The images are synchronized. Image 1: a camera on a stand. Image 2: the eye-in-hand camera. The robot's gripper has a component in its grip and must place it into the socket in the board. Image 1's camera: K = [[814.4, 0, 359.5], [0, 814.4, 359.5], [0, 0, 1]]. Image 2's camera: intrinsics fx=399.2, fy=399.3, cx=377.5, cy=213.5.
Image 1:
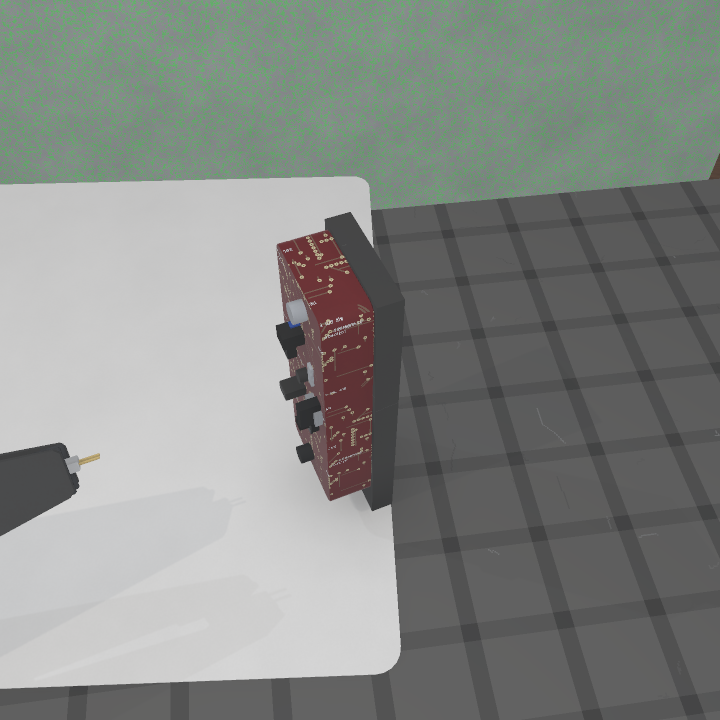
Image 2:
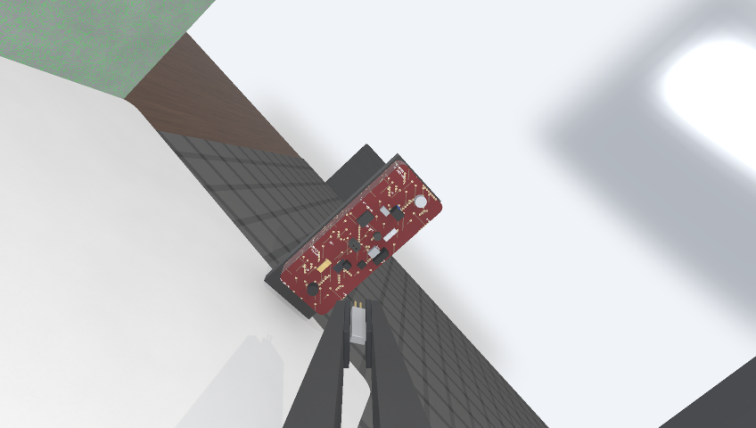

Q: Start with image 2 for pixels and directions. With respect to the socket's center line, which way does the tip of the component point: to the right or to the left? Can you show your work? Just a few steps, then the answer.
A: Tip at [357, 302]
30 mm back along its center line: [358, 339]
If it were straight, that would be at [361, 339]
The difference has a component of 3.0 px to the left
At about 2.52 px/mm, that's 3.0 / 2.52 = 1.2 mm
Its tail end leans asin(1.2 / 30) = 2° that way, so its tip points to the right
So: right

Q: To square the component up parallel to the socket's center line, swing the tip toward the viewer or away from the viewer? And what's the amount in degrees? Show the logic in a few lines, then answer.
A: Tip at [357, 302]
30 mm back along its center line: [358, 339]
If it were straight, that would be at [361, 339]
The difference has a component of 0.4 px away from the viewer
At about 2.19 px/mm, that's 0.4 / 2.19 = 0.2 mm
Its tail end leans asin(0.2 / 30) = 0° that way
So: 0°

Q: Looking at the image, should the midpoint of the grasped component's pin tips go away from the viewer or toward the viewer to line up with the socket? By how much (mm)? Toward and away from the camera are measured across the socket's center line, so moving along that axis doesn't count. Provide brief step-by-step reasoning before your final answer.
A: Image 2: tip at [357, 302], socket at [354, 247]
Image 1: tip at [99, 455], socket at [282, 391]
Let g be the gap along the axis, d the offset away from image 2's camera, and s the offset to the right in image 2
s ≈ -1.1 mm
In image 2 it looks 25.9 mm out along the axis: 0.35 g + 0.93 d + 0.01 s = 25.9
In image 1 it looks 68.4 mm out along the axis: 0.99 g + 0.01 d - 0.14 s = 68.4
Solving: g = 68.9 mm, d = 1.9 mm
So: 1.9 mm toward

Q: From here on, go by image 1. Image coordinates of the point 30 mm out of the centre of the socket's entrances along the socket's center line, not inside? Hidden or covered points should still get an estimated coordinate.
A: [204, 416]

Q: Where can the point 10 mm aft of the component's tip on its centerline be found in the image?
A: [71, 465]

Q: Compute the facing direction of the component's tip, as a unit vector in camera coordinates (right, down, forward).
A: [0.93, -0.31, 0.20]

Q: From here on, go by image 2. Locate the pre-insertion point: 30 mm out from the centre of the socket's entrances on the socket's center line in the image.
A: [356, 266]

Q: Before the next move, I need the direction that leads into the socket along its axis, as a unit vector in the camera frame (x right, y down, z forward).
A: [-0.09, -0.27, 0.96]

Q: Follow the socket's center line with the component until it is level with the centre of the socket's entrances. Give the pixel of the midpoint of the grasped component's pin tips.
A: [353, 249]

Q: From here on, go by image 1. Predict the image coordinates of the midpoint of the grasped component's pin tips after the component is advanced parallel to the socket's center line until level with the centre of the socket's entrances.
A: [283, 394]

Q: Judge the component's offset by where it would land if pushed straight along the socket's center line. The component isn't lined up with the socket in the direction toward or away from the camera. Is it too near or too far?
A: Too far

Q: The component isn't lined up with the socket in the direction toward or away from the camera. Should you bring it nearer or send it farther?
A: Nearer
